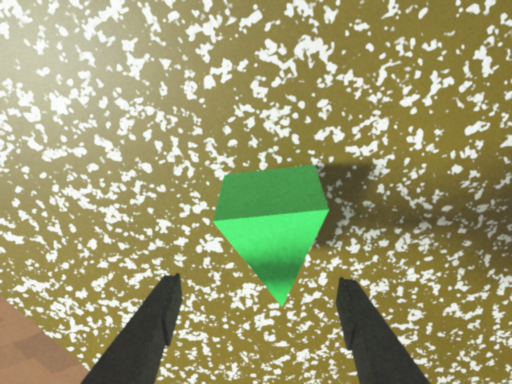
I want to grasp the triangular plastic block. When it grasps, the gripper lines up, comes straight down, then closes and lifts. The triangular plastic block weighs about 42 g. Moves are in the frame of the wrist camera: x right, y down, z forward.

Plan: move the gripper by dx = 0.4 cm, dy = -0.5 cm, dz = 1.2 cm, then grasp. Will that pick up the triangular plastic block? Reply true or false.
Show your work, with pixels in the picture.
Open fingertips: (196, 268) and (340, 272)
Their height above the table: 3.9 cm
Way in: clear.
The fingers overlap it by 0.5 cm from their tips.
Width at the pads: 2.1 cm
Once gripped, the pads press on it about 25° from head-on.
Weight: about 42 g
Center of mass: (273, 220), 1.5 cm horizontally from the middle of where it's gripped
The pads can hold that.
Answer: true
